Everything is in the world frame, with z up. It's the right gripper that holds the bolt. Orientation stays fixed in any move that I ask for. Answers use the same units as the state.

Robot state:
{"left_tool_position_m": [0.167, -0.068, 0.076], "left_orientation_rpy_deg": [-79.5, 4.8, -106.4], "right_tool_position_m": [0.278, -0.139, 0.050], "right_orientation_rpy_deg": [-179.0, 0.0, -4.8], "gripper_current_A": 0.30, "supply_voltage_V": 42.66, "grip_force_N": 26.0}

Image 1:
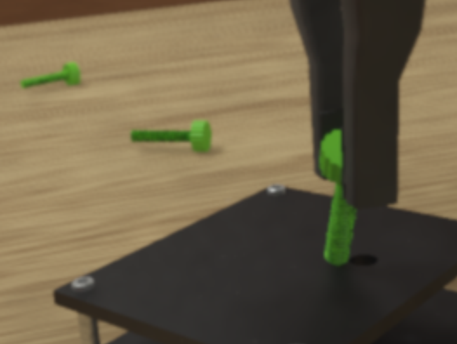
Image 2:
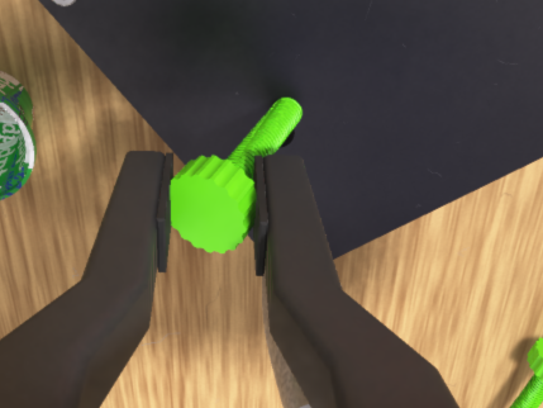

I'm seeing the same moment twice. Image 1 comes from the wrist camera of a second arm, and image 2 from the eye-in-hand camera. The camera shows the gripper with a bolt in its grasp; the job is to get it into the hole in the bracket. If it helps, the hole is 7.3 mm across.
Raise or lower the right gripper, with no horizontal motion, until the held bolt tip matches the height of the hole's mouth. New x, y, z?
[0.278, -0.139, 0.049]
